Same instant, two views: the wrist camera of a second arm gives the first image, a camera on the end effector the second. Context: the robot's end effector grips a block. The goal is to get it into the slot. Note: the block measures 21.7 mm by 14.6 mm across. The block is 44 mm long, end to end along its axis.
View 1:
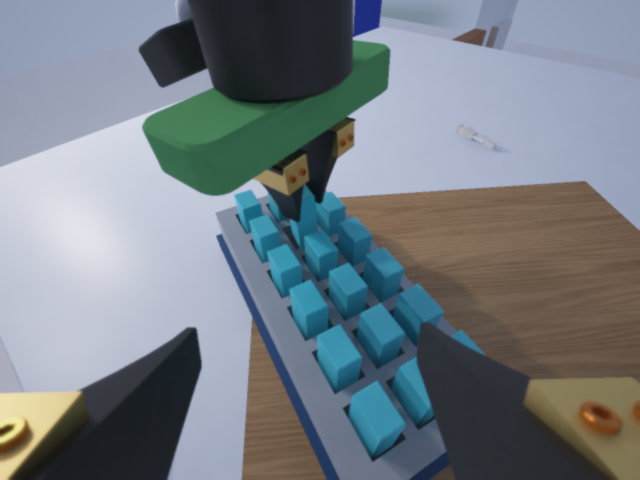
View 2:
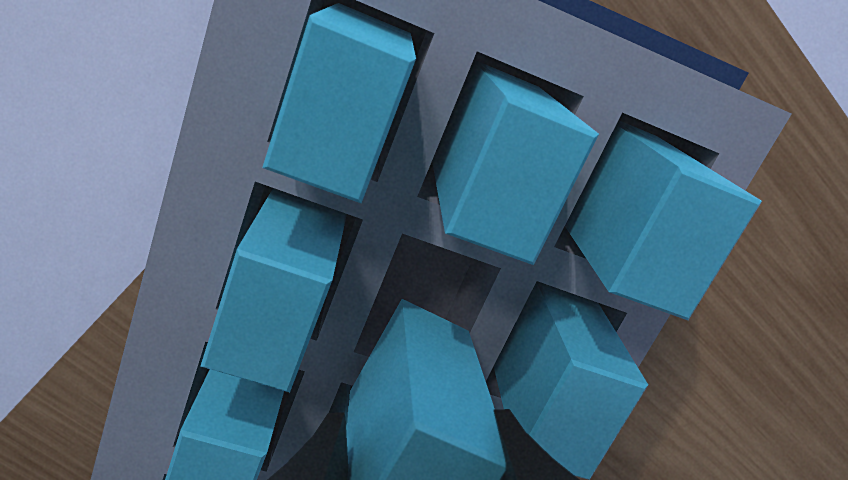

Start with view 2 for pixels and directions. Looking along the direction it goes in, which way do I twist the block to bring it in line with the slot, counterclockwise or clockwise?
Twist it 7° counterclockwise.
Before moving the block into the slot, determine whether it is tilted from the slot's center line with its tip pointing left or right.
left
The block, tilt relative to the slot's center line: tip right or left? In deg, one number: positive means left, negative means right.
2
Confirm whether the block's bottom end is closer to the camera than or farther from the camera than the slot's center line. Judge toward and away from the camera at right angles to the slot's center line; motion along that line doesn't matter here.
farther
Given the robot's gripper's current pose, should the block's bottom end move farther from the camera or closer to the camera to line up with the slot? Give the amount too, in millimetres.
9 mm closer
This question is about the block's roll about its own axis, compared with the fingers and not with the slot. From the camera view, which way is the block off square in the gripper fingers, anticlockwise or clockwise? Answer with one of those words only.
clockwise
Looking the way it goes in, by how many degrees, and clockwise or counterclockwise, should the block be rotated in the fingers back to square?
It should be rotated 29° counterclockwise back to square.
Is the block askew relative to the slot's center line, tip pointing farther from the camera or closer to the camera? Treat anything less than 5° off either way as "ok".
farther
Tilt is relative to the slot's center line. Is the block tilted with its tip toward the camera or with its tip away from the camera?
It's tilted 6° with its tip away from the camera.
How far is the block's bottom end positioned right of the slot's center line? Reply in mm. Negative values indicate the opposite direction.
-4
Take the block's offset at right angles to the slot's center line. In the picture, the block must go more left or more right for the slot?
More right
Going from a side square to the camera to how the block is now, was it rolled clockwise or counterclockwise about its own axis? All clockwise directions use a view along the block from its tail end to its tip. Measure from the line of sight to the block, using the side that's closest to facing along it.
clockwise
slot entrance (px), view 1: (300, 234)
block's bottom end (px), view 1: (305, 239)
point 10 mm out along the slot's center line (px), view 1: (299, 225)
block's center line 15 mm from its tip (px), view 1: (303, 223)
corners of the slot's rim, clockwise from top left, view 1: (281, 228), (303, 219), (319, 240), (296, 249)
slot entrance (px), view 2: (425, 311)
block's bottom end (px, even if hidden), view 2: (408, 359)
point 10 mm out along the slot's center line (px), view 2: (427, 337)
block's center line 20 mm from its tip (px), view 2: (414, 413)
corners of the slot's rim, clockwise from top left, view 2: (402, 233), (501, 268), (446, 381), (353, 352)
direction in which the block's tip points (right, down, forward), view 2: [-0.09, -0.28, 0.96]
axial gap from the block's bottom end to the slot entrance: 3 mm
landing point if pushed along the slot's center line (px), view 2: (408, 351)
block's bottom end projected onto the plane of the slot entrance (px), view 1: (305, 241)
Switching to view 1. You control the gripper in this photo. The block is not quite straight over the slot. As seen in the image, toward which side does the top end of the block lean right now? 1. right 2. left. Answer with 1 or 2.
2
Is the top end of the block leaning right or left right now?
Left
